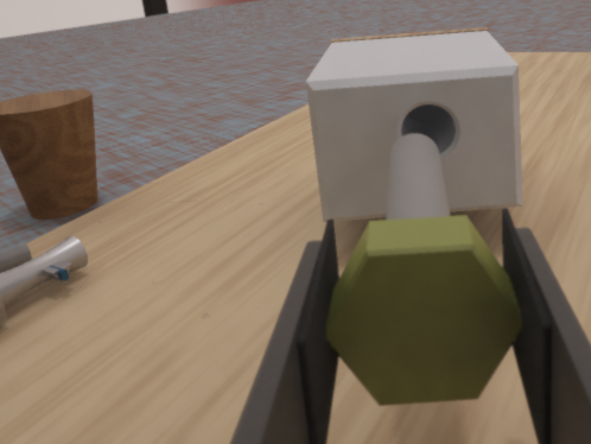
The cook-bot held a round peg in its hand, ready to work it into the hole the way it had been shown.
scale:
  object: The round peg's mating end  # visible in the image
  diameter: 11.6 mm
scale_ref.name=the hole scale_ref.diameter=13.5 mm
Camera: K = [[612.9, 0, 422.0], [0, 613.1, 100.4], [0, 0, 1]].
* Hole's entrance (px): [428, 132]
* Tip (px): [414, 157]
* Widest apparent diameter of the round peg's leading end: 50 px
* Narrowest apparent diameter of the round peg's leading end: 47 px
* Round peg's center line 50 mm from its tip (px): [421, 270]
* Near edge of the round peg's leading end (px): [412, 133]
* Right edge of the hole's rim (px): [455, 129]
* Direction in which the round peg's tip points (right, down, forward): [-0.03, -0.26, 0.97]
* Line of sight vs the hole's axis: 18°
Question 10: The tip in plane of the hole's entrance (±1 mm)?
No
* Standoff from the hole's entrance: 10.1 mm
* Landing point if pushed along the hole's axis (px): [413, 143]
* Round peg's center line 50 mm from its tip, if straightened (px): [421, 270]
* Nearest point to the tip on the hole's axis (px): [430, 145]
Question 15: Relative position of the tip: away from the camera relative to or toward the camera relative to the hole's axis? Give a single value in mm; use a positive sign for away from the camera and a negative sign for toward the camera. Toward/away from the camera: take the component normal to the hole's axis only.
2.5
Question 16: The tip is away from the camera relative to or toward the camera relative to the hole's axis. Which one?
Away
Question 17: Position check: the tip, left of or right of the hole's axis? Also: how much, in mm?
Left, 3.9 mm
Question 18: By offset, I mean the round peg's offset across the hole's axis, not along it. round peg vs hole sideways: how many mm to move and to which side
3.9 mm, right
